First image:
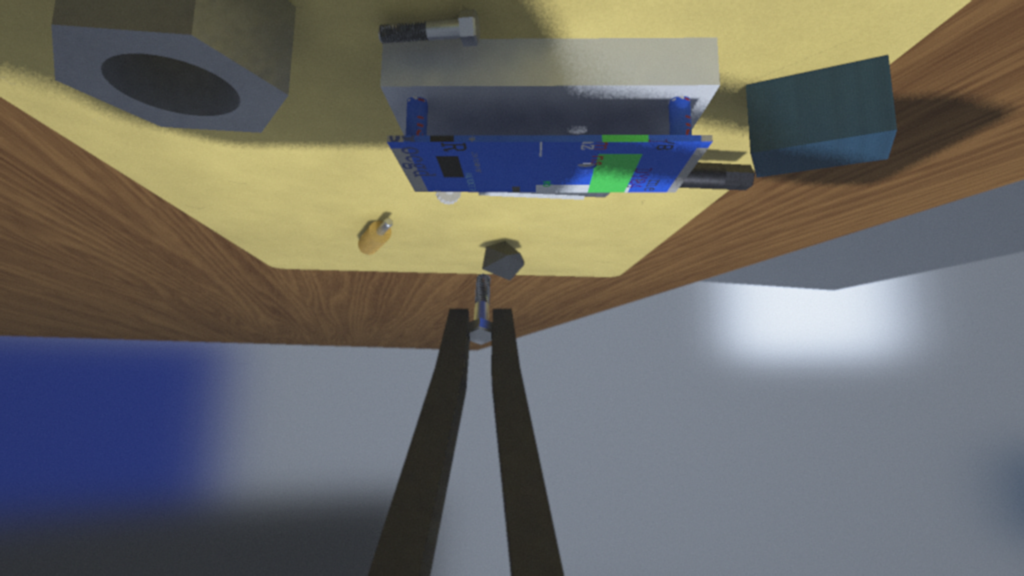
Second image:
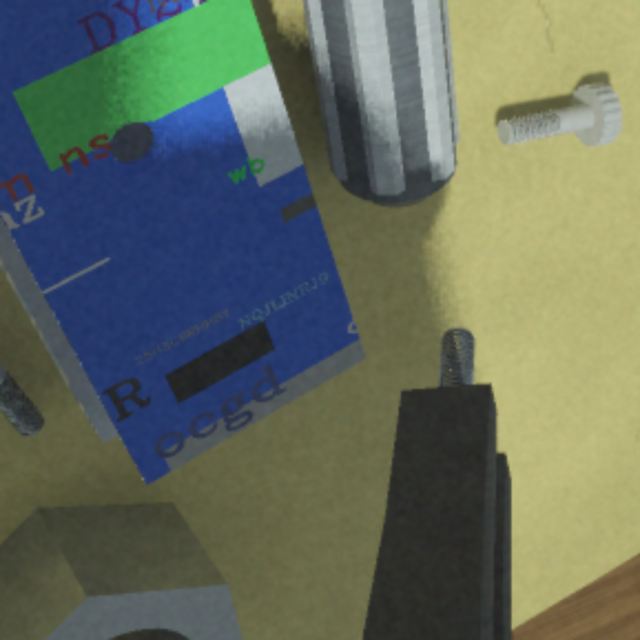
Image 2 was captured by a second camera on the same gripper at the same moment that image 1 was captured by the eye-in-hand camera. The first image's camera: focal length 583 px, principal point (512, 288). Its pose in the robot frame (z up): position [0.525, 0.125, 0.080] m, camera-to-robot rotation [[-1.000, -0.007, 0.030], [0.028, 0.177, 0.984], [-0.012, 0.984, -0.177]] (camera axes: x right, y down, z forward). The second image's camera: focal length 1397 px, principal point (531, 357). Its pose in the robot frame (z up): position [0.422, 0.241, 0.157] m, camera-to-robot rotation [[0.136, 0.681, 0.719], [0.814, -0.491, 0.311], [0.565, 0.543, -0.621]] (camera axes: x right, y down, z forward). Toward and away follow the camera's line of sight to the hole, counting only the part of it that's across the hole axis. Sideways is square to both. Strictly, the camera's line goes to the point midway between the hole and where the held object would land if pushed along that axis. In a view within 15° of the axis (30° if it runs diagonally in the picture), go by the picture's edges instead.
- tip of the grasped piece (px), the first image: (483, 278)
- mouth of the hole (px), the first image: (586, 168)
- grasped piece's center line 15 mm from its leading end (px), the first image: (481, 318)
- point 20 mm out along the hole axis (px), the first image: (587, 246)
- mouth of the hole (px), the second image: (136, 147)
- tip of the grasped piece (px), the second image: (458, 338)
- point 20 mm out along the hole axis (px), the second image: (213, 236)
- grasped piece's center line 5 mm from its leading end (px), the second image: (457, 368)
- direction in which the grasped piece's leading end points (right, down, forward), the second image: [0.00, -0.71, 0.71]
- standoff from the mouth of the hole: 24 mm
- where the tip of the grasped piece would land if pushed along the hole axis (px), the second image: (359, 238)
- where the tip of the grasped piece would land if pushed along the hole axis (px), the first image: (485, 197)
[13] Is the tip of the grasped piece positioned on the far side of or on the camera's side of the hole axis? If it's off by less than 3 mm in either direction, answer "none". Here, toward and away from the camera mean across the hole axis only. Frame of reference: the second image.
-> far side
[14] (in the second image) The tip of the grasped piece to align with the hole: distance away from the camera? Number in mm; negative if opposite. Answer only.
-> -33
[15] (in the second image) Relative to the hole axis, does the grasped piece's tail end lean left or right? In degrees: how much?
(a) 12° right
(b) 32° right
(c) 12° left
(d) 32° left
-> d
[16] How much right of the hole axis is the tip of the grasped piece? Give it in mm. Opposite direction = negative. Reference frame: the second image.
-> 12
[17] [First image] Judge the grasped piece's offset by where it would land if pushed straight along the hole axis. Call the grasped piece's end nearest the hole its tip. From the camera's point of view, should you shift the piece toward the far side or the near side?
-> The near side
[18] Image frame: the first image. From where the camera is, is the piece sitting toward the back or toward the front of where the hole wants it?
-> back
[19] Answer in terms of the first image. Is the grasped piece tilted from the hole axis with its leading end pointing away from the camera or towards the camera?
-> away
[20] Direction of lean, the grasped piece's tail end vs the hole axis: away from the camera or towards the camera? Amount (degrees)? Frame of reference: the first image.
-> 35° towards
